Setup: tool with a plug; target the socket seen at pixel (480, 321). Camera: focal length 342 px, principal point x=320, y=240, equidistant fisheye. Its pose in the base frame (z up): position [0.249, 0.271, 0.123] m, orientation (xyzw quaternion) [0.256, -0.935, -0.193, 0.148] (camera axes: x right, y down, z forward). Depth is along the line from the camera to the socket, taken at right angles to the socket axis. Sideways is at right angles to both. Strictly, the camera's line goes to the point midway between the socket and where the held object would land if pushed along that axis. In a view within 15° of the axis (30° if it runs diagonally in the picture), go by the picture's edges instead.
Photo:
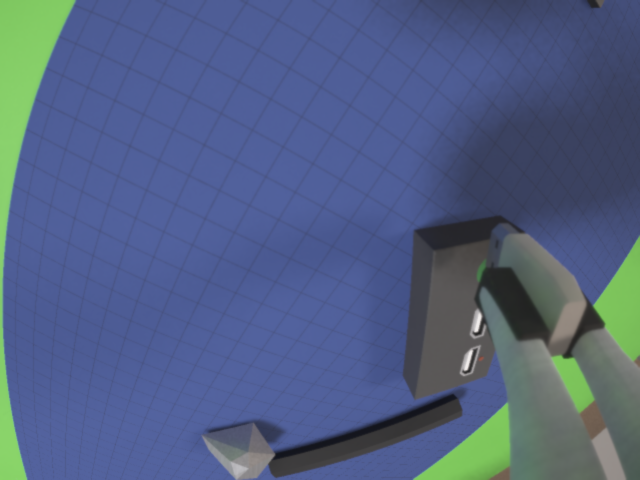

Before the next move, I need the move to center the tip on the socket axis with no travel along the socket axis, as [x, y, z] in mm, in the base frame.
[-26.8, 22.4, 0.0]
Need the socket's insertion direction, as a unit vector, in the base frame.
[0.00, 0.00, -1.00]
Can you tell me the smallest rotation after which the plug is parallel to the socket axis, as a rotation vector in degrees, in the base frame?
[5, -11, 0]
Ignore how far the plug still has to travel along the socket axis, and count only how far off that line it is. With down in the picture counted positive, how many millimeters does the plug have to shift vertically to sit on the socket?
19 mm
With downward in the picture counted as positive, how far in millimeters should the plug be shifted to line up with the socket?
+19 mm
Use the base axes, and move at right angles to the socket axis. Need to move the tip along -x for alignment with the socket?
Yes
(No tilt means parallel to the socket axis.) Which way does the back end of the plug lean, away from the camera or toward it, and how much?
Toward the camera, 11 degrees.
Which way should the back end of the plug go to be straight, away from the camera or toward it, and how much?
Away from the camera, 11 degrees.
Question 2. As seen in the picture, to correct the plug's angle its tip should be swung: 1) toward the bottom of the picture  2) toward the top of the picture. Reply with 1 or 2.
1
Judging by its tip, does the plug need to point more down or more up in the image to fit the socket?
down
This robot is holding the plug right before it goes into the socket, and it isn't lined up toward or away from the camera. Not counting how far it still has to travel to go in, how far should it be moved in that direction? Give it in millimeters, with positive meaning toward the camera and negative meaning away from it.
-30 mm
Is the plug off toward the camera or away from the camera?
toward the camera
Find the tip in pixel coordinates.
x=495, y=247
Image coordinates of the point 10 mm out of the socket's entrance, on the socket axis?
x=495, y=339
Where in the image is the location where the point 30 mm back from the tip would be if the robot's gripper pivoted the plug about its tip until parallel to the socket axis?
x=573, y=315
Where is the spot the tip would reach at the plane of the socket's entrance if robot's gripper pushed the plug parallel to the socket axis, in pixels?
x=478, y=234
